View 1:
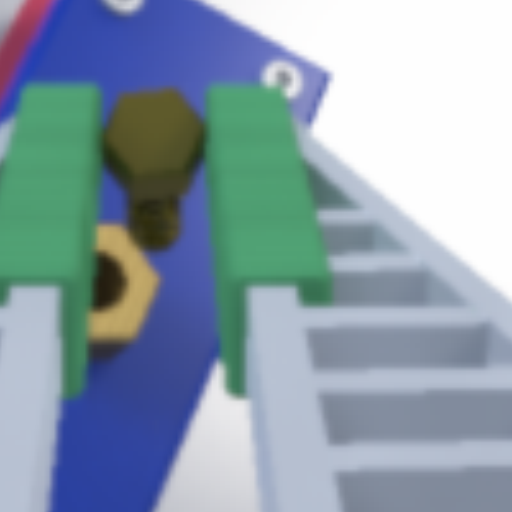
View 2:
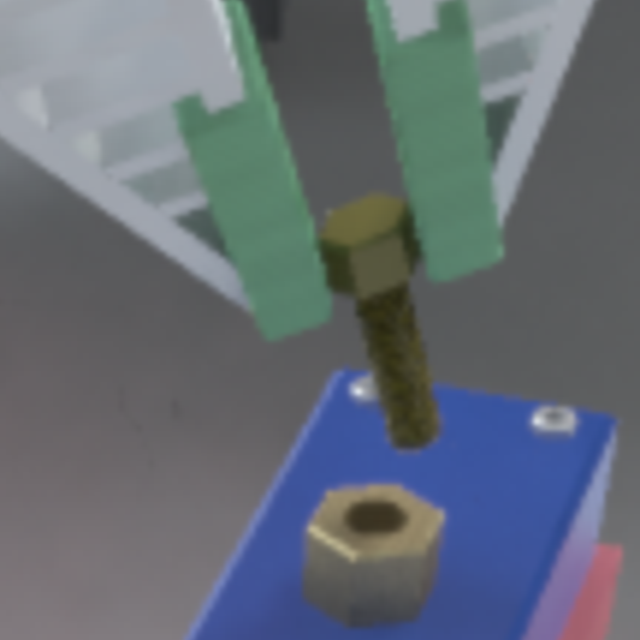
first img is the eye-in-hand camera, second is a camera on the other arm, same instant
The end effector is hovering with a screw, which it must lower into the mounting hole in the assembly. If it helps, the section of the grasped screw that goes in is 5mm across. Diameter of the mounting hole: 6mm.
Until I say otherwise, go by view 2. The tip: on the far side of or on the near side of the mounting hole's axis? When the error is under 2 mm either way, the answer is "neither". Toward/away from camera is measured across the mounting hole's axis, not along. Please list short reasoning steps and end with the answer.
View 2: tip at [416, 436], mounting hole at [375, 517]
View 1: tip at [153, 228], mounting hole at [96, 280]
Let g be the gap along the axis, d the offset away from view 2's camera, and s the offset to the right in view 2
s ≈ 2.9 mm
In view 2 it looks 7.2 mm out along the axis: 0.84 g + 0.54 d = 7.2
In view 1 it looks 6.9 mm out along the axis: 0.41 g + 0.79 d + 0.45 s = 6.9
Solving: g = 6.0 mm, d = 4.0 mm
Answer: far side

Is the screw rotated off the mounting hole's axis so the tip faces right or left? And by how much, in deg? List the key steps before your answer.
Tip at [416, 436]
20 mm back along its center line: [366, 235]
If it were straight, that would be at [441, 222]
The difference has a component of 72.9 px left
At about 11.8 px/mm, that's 72.9 / 11.8 = 6.2 mm
Its tail end leans asin(6.2 / 20) = 18° that way, so its tip points right
Answer: 18 deg right

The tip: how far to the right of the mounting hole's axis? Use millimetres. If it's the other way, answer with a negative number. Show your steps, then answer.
Tip at [416, 436], mounting hole at [375, 517]
Gap along the axis ≈ 6.1 mm
Pushed straight in, it lands at [409, 495]
Its miss has a component of 31.3 px right
Scale that way ≈ 10.9 px/mm
Offset = 31.3 / 10.9 = 2.9 mm
Answer: 2.9
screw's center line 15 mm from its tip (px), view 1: [153, 163]
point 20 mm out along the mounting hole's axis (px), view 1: [165, 206]
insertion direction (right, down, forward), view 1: [-0.31, 0.45, 0.83]
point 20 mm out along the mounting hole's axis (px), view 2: [397, 311]
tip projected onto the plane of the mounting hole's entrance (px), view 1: [133, 250]
